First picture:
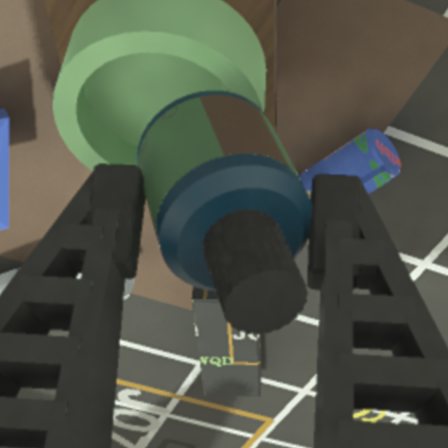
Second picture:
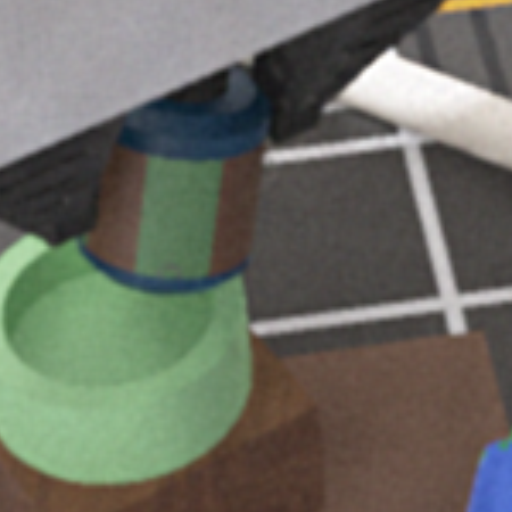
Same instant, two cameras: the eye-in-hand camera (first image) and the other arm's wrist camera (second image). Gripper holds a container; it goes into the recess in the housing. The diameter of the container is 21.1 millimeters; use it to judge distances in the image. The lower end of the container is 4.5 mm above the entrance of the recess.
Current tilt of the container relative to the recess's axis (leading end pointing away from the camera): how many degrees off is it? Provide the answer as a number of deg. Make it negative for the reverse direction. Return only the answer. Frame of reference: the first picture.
12
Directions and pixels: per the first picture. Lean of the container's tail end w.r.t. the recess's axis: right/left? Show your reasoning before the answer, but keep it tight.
Leading end at [203, 145]
30 mm back along its center line: [254, 273]
If it were straight, that would be at [185, 302]
The difference has a component of 62.2 px right
At about 7.87 px/mm, that's 62.2 / 7.87 = 7.9 mm
Its tail end leans asin(7.9 / 30) = 15° that way, so its leading end points left
Answer: right
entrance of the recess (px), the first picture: [158, 121]
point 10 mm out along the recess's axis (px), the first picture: [150, 165]
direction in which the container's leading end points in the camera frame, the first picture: [-0.24, -0.62, 0.75]
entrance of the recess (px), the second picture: [108, 305]
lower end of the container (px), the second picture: [162, 259]
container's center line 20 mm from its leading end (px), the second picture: [180, 110]
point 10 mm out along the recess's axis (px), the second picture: [99, 247]
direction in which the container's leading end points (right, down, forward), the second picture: [-0.13, 0.92, 0.38]
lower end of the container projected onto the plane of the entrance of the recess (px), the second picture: [165, 285]
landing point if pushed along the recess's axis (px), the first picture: [205, 126]
